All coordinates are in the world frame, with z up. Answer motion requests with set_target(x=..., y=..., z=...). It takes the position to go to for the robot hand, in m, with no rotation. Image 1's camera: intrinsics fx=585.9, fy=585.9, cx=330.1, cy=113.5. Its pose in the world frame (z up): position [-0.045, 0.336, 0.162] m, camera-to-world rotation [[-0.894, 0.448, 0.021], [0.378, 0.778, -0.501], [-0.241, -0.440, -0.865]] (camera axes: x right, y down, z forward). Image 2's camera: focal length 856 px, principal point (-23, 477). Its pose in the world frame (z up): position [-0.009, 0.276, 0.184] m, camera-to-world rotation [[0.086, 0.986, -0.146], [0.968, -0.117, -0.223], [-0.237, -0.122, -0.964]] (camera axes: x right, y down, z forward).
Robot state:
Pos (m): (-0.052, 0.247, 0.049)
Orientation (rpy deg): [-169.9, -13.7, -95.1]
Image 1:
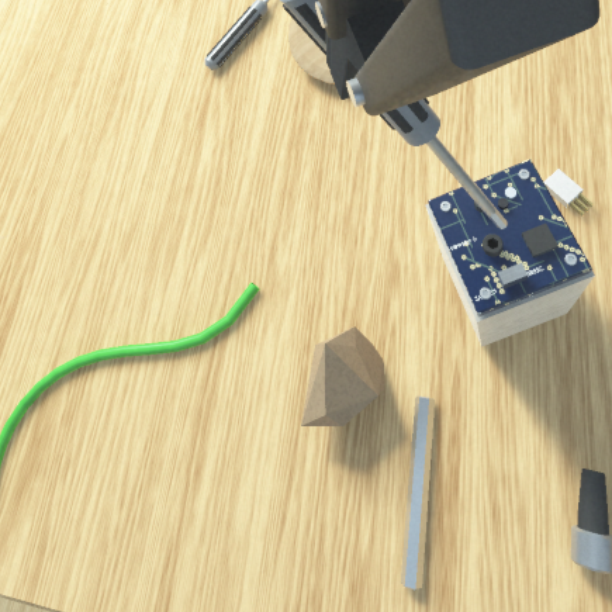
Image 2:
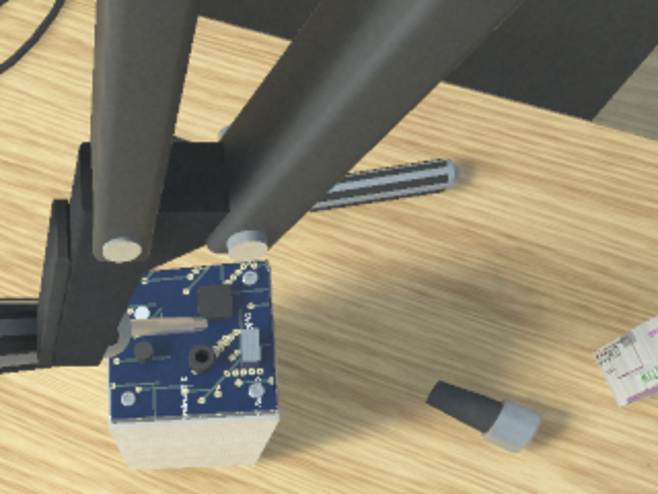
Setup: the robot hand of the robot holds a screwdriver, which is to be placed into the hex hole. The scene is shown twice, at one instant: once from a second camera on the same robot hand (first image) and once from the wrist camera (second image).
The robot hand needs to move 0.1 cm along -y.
set_target(x=-0.052, y=0.246, z=0.049)
